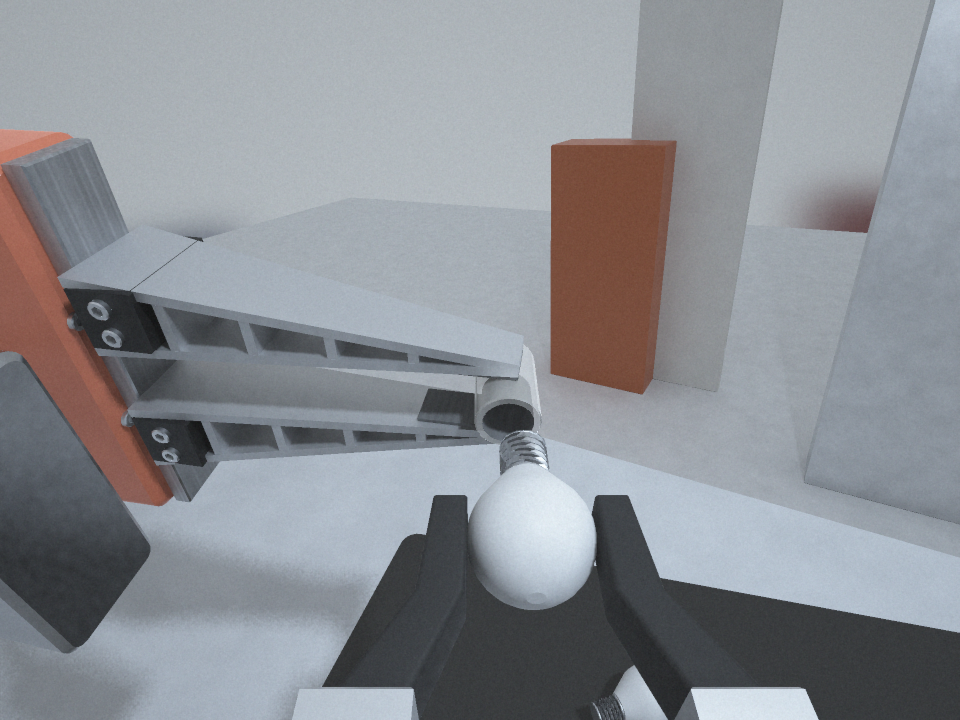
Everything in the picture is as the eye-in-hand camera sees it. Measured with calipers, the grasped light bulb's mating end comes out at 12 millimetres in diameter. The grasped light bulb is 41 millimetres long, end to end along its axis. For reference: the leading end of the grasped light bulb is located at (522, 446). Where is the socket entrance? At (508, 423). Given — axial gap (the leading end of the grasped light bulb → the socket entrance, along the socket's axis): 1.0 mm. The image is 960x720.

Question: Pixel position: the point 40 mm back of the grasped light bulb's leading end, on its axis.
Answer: (536, 592)
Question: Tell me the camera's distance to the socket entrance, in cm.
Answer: 13.5 cm
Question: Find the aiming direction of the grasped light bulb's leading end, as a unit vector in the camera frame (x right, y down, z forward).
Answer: [0.00, -0.57, 0.82]
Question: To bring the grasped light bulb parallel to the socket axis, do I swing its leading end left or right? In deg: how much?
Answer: 0°
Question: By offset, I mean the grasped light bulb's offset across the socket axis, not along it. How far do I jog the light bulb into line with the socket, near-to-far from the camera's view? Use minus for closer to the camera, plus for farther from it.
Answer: -7.3 mm
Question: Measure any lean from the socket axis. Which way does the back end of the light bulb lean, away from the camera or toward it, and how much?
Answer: Toward the camera, 2 degrees.
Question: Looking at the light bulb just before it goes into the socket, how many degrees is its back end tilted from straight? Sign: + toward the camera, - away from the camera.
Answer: +2°
